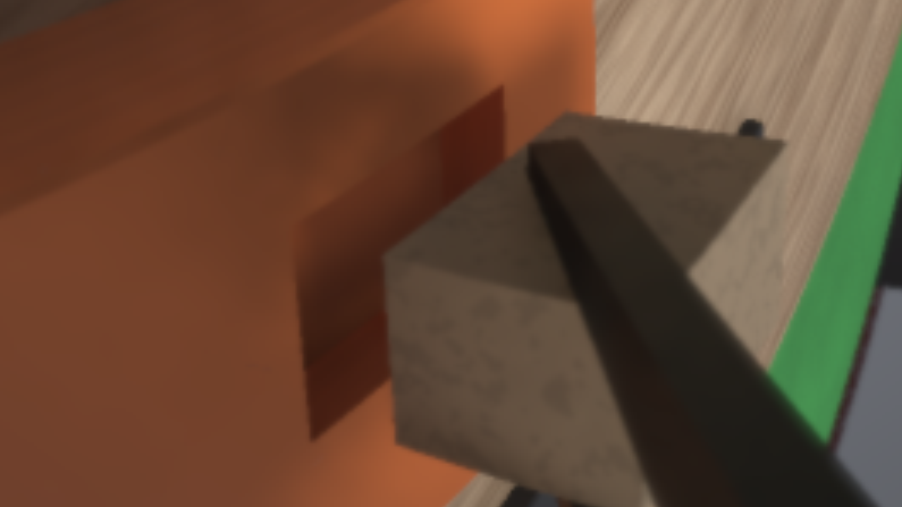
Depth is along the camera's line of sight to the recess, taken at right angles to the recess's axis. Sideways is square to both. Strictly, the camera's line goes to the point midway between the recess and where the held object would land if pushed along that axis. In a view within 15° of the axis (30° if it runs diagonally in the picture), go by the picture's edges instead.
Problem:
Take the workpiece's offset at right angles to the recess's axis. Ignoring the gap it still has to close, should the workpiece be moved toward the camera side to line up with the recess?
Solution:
No
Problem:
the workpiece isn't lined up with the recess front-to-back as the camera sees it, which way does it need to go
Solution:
back, away from the camera
